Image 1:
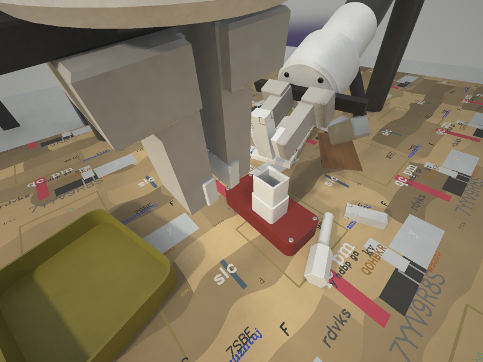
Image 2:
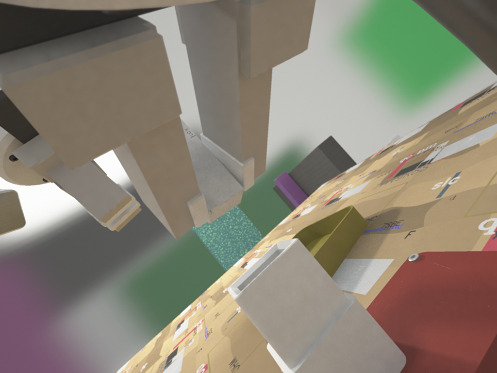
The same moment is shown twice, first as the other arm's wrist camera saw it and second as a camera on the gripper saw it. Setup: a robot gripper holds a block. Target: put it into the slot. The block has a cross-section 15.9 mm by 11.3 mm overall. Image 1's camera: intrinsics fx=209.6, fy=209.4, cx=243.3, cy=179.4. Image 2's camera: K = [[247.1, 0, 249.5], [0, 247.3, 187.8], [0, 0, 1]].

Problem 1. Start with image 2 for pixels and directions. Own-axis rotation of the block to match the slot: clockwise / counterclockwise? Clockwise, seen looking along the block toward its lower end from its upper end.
clockwise
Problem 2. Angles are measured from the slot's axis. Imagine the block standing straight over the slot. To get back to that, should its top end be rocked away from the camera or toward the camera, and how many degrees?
Toward the camera, 13.6 degrees.
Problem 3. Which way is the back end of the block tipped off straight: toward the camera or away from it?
The back end is tipped away from the camera.
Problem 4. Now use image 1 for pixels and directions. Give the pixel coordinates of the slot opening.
(271, 176)
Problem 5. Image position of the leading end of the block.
(269, 154)
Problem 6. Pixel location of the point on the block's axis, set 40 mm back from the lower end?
(261, 117)
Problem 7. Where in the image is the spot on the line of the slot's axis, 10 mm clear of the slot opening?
(271, 168)
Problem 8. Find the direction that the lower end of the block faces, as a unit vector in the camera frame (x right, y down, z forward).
[0.25, 0.64, 0.72]
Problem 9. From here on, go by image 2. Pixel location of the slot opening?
(259, 265)
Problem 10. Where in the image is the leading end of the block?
(226, 207)
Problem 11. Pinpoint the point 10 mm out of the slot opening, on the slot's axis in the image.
(242, 244)
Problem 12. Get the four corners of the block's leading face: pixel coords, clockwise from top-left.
(210, 212), (243, 190), (240, 202), (210, 223)
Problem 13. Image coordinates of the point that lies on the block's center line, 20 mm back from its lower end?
(196, 171)
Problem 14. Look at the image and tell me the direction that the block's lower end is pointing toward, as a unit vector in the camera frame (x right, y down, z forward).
[0.64, 0.70, -0.31]
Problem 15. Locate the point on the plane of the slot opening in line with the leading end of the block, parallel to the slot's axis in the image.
(268, 257)
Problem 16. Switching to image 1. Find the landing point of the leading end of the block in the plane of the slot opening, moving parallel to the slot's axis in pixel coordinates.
(268, 174)
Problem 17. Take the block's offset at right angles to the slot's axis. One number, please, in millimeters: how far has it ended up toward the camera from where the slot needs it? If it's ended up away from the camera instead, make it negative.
-3.4 mm
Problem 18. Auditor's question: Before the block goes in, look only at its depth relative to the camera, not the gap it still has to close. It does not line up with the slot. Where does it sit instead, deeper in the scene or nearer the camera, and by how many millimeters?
Deeper in the scene, 3.4 mm
